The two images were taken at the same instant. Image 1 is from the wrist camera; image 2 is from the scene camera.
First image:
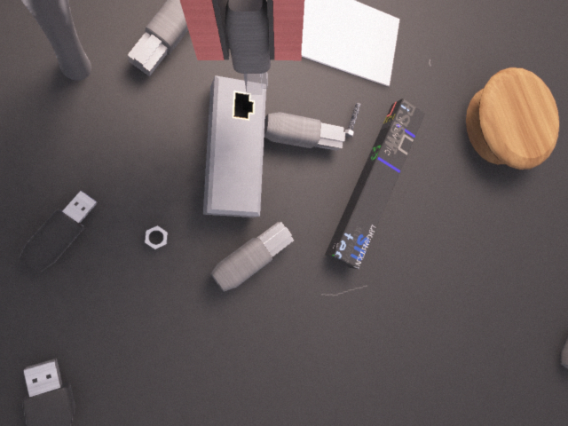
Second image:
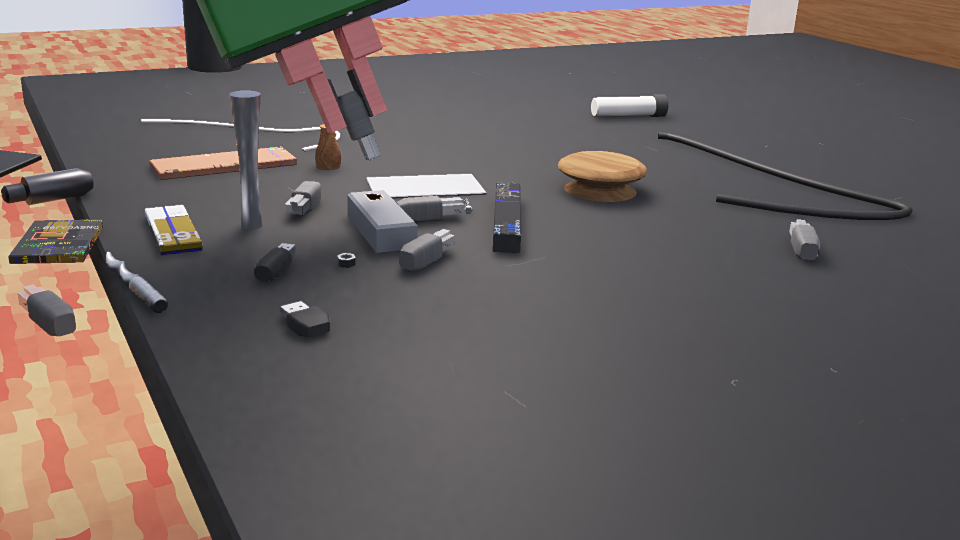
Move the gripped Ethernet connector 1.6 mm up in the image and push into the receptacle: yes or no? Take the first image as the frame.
No. That move goes the wrong way. Swing the gripped Ethernet connector's rear end 18° right and 16° down in the image, pivoting on its tip. Shift the gripped Ethernet connector 1.6 mm down in the image. Then push it straight in.
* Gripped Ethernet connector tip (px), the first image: (254, 83)
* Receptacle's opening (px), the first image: (241, 105)
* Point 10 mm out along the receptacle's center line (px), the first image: (246, 99)
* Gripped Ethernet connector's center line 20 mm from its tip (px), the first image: (251, 50)
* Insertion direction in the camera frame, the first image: [-0.32, 0.05, 0.95]
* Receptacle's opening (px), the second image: (373, 196)
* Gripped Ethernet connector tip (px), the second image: (372, 158)
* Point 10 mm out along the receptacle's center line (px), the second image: (373, 182)
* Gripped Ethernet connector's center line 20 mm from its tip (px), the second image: (360, 128)
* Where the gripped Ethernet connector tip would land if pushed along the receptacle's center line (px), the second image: (372, 196)
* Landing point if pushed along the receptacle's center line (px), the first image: (241, 102)

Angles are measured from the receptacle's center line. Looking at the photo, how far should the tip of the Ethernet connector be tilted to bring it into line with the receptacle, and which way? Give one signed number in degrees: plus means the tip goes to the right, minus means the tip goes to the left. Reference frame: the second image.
-22°

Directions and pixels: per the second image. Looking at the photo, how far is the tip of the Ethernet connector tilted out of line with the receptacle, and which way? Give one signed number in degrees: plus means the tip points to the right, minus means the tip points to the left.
22°

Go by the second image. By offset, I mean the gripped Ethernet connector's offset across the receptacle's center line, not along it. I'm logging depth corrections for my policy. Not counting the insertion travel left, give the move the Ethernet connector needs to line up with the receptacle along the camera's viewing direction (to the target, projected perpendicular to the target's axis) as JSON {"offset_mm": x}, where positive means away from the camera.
{"offset_mm": -1.5}

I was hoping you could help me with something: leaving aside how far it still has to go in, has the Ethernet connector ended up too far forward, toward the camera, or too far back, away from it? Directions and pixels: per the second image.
back
